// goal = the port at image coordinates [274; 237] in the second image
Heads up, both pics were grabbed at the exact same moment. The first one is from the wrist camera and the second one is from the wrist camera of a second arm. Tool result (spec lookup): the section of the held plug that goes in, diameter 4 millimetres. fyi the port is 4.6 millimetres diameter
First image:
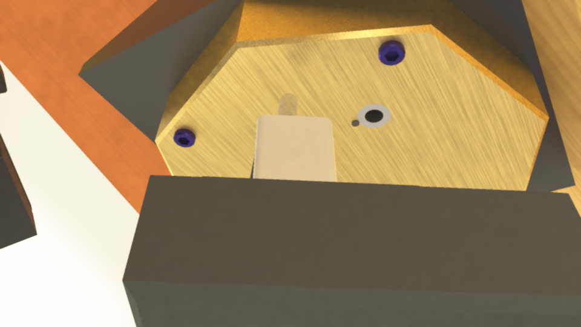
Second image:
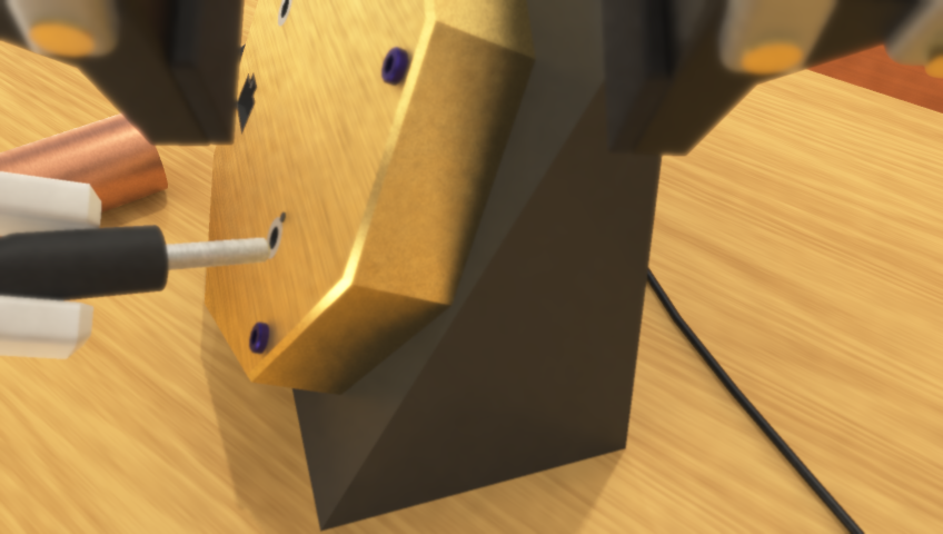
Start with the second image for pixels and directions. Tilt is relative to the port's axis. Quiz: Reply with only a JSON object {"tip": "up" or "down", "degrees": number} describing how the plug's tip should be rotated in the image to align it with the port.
{"tip": "down", "degrees": 16}

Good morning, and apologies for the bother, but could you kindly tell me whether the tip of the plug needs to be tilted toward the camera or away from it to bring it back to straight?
Toward

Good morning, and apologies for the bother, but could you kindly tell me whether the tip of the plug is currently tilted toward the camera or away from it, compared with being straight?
Away

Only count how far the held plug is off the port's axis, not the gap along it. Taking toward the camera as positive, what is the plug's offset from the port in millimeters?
24 mm

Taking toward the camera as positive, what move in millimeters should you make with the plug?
-24 mm

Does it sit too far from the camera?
No.

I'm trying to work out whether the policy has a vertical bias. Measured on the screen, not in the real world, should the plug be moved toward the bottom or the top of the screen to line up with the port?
Top

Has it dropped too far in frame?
Yes

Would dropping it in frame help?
No
